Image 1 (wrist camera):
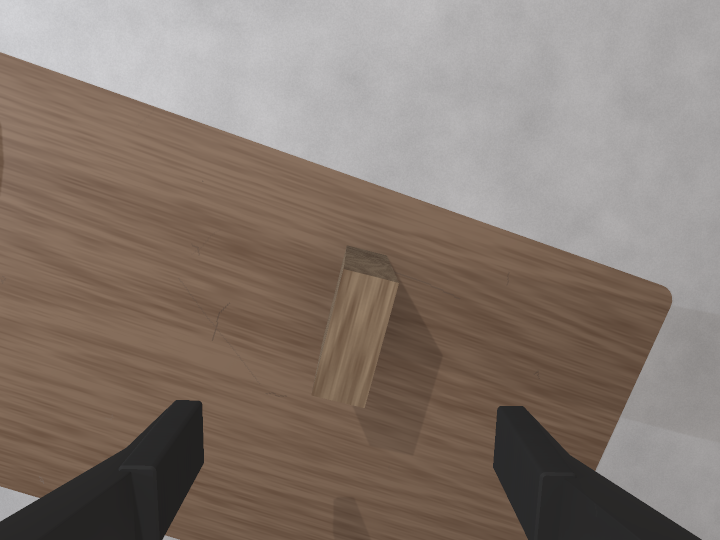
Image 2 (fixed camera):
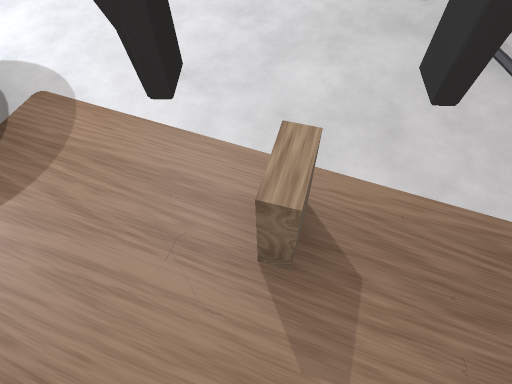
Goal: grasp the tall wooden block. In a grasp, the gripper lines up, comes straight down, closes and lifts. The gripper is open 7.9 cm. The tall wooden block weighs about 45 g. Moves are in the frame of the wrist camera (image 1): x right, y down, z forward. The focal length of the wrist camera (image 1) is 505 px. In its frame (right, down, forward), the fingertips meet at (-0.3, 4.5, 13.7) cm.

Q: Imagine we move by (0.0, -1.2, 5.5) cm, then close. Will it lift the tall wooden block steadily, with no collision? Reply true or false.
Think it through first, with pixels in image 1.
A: Open fingertips: (247, 353) and (455, 357)
Their height above the table: 6.8 cm
Way in: clear.
The fingers overlap it by 0.4 cm from their tips.
Width at the pads: 2.4 cm
Once gripped, the pads press on it head-on.
Weight: about 45 g
Center of mass: (354, 315), 0.8 cm horizontally from the middle of where it's gripped
The pads can hold that.
Answer: true
